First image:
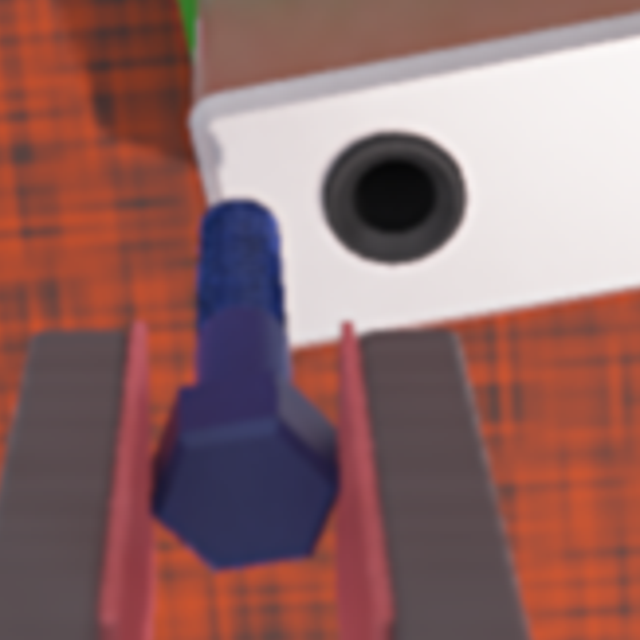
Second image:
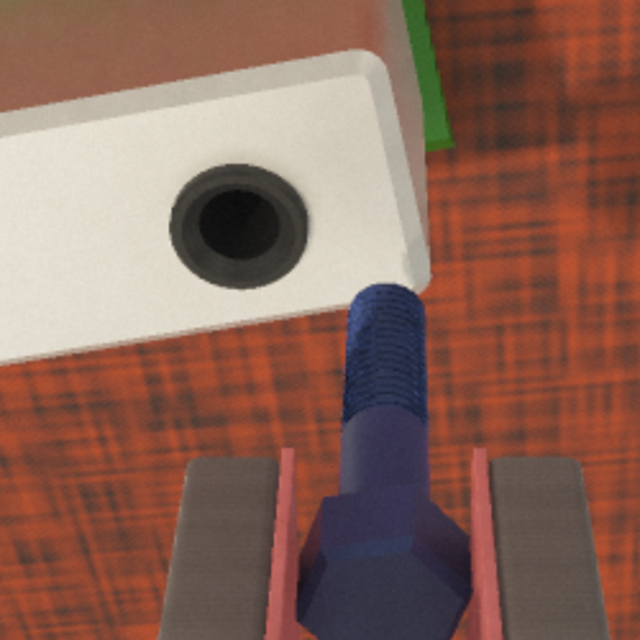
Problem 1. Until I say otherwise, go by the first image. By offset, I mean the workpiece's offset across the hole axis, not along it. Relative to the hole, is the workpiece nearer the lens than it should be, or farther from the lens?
Nearer
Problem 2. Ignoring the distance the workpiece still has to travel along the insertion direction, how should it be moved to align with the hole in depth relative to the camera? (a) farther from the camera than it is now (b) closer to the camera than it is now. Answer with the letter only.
a
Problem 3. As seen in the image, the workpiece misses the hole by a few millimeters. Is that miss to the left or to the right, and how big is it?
To the left, 15.2 mm
